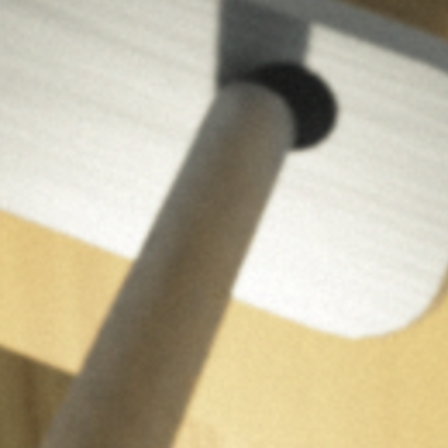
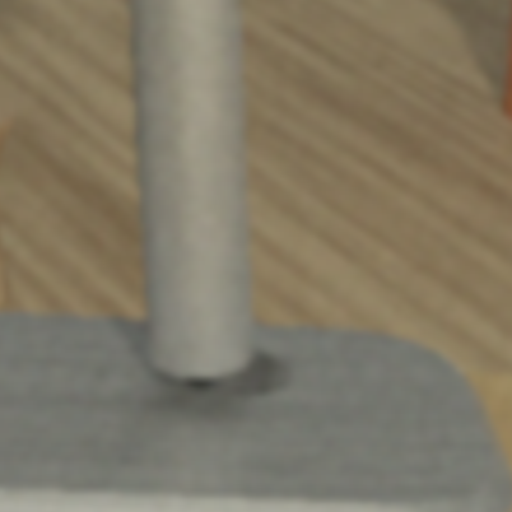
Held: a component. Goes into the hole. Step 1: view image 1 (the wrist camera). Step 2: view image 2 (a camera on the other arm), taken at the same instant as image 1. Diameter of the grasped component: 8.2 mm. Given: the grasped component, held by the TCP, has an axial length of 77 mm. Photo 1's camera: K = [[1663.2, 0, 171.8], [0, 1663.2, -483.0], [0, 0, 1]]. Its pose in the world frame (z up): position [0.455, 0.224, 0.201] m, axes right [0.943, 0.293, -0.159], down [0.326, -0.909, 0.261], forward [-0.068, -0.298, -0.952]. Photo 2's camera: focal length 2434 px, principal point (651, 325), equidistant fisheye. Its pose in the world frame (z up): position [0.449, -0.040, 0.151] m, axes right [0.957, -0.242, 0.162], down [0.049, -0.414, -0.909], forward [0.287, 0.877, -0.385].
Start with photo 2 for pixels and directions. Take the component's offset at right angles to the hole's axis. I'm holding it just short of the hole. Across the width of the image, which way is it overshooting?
To the left.
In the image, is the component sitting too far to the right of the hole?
No
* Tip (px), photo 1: (250, 124)
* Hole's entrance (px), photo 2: (232, 370)
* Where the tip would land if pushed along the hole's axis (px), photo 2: (199, 377)
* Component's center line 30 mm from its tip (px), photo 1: (148, 355)
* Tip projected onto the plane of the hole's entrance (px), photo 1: (253, 110)
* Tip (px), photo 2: (201, 353)
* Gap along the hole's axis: 2.0 mm
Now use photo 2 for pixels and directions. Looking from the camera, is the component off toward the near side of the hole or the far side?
Near side
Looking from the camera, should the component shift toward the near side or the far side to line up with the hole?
Far side
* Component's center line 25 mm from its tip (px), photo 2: (186, 48)
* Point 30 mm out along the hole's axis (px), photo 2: (272, 5)
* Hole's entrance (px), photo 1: (286, 107)
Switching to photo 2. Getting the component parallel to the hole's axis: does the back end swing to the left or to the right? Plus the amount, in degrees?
Right, 8 degrees
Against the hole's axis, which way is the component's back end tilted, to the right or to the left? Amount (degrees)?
Left, 8 degrees
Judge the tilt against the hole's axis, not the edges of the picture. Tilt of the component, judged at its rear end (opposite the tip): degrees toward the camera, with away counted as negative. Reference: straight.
2°
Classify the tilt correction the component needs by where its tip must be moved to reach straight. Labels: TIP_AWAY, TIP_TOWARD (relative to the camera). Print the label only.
TIP_TOWARD
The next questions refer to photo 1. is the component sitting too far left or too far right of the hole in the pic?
too far left
